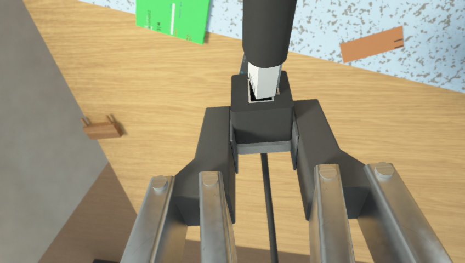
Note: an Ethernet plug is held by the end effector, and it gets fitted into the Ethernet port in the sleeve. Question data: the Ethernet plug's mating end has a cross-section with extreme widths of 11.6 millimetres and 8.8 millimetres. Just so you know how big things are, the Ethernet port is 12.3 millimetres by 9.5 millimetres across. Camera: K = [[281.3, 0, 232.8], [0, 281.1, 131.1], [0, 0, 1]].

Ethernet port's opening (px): (260, 89)
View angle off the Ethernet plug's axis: 44 deg
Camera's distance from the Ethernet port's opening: 10.1 cm
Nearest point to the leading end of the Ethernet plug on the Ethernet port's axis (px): (260, 86)
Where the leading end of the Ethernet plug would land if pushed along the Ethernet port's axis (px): (261, 89)
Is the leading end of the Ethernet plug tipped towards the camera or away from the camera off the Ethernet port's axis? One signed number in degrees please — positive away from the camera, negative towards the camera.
9
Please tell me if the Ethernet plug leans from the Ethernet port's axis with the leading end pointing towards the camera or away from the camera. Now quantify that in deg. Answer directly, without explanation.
Away, 9 deg
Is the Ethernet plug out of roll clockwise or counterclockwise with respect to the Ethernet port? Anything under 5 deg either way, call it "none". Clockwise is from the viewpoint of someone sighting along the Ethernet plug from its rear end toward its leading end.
Counterclockwise
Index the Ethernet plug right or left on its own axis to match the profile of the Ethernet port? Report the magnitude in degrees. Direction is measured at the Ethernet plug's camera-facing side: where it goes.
Left, 12 deg
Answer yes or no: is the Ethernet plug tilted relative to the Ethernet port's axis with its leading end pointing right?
No
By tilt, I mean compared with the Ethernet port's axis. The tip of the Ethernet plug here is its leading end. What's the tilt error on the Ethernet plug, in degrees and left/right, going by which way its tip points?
6° left
